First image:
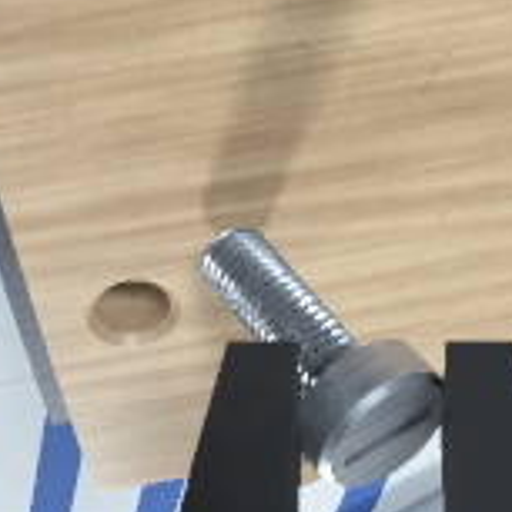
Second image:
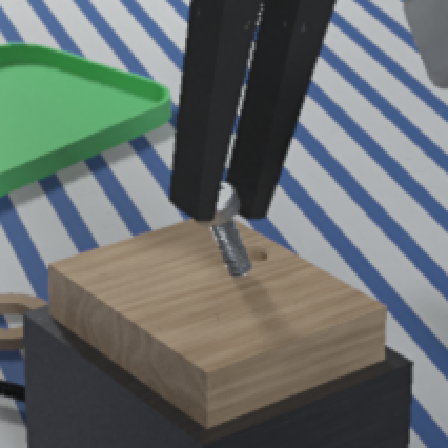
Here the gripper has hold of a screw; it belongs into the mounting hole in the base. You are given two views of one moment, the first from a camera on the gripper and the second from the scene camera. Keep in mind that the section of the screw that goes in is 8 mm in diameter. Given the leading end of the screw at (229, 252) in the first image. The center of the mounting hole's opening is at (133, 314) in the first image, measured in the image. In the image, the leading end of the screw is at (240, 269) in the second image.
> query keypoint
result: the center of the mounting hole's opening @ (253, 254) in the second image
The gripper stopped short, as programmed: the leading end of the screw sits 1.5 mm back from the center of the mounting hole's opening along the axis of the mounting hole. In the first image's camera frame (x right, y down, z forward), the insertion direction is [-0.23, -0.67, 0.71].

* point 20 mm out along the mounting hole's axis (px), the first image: (153, 450)
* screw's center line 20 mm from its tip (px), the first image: (331, 370)
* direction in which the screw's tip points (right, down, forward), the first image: [-0.57, -0.58, 0.58]
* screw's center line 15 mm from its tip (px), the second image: (226, 233)
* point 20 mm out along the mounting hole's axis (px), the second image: (254, 197)
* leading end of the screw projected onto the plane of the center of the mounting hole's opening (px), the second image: (240, 273)
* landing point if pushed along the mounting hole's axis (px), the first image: (227, 243)
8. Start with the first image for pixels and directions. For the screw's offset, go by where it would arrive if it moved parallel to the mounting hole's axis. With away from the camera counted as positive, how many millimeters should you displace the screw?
8.6 mm
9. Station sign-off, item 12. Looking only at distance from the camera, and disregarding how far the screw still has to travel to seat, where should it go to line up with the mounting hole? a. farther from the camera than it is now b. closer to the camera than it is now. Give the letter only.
a
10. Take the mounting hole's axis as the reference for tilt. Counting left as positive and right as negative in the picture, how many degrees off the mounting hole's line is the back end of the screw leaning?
-22°
